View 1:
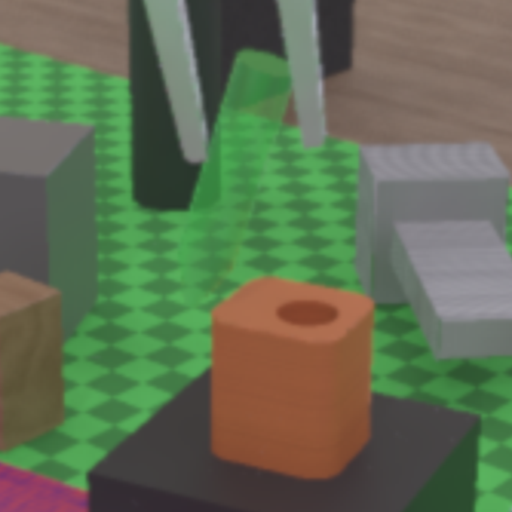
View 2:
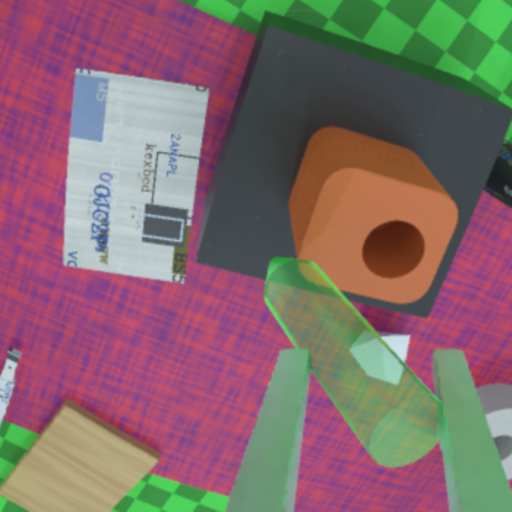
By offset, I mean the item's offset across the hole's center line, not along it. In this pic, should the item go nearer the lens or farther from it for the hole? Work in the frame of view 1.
Nearer
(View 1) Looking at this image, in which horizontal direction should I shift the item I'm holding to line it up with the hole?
To the right.
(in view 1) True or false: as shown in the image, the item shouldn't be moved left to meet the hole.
True
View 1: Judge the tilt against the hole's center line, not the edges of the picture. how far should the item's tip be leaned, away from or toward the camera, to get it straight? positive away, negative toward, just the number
-2°
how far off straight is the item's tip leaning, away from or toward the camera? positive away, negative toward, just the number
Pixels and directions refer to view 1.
+2°
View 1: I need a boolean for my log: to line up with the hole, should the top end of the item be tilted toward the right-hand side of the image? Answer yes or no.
no
